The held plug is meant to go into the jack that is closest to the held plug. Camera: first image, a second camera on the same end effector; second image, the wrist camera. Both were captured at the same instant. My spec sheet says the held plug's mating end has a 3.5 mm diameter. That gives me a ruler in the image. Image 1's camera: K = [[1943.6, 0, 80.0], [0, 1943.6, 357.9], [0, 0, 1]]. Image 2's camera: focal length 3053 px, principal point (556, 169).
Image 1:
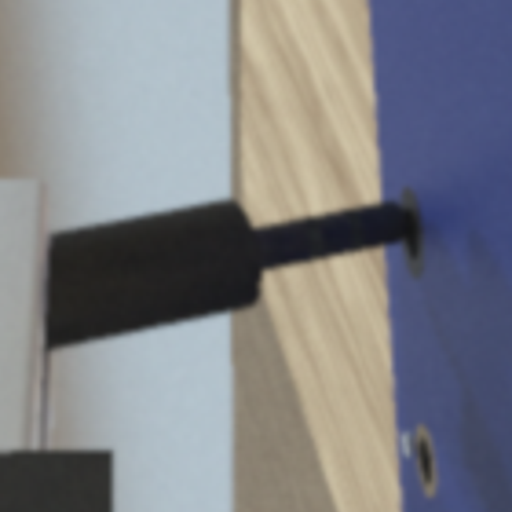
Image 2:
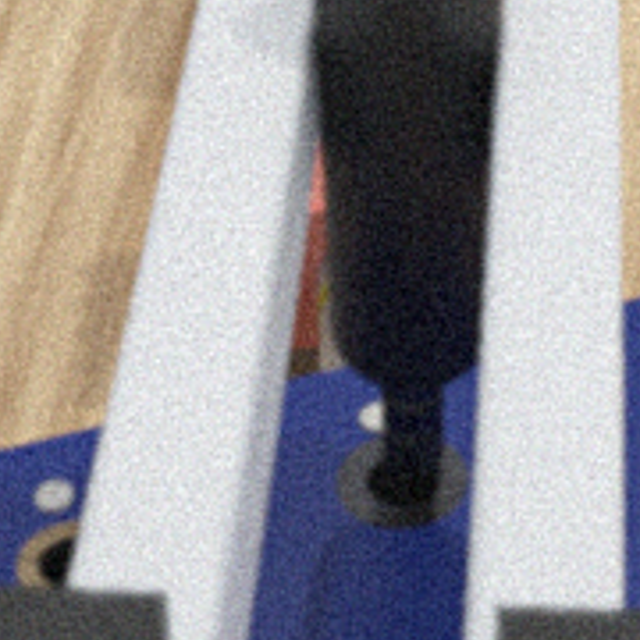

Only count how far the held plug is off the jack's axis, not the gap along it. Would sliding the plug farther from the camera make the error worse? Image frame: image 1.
Yes

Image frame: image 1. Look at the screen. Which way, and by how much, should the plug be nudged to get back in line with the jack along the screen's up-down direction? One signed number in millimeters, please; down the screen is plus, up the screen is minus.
+1.1 mm

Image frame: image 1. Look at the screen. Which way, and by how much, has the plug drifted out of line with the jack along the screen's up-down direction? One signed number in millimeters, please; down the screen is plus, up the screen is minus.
-1.1 mm

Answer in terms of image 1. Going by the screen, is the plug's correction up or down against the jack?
The correction is down on the screen.

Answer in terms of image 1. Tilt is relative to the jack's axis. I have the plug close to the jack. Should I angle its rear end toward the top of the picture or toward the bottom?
Top

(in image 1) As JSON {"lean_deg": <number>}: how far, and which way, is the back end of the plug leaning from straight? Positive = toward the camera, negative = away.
{"lean_deg": 13}

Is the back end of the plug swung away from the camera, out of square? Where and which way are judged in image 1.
No
